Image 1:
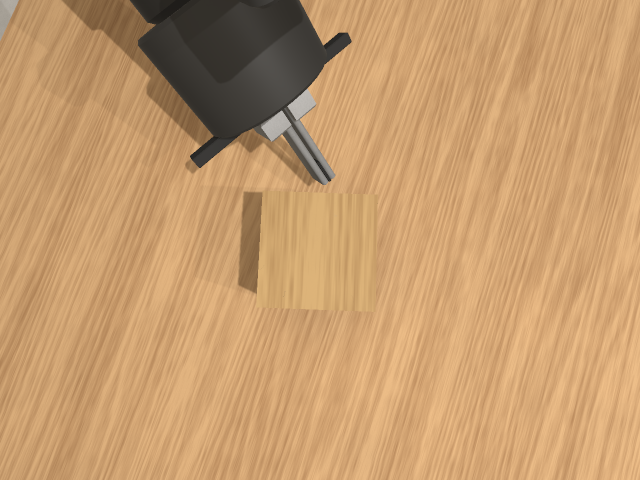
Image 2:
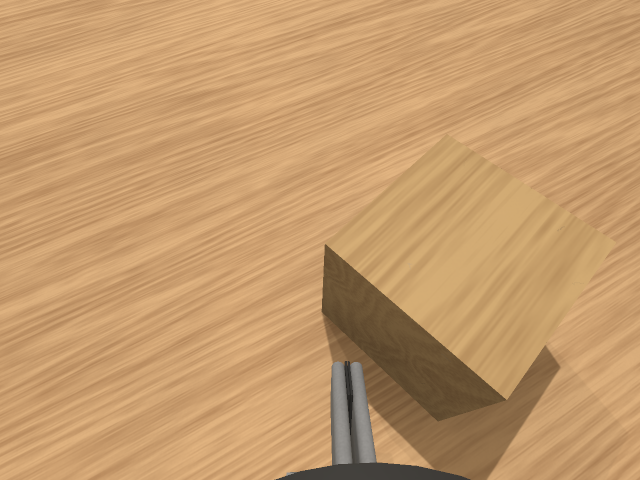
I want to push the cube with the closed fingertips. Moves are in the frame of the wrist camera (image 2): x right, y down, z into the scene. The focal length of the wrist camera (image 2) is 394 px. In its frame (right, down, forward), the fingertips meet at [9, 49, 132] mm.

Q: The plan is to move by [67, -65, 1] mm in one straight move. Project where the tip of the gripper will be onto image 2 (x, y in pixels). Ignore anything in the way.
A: [543, 191]

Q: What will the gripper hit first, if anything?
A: The cube
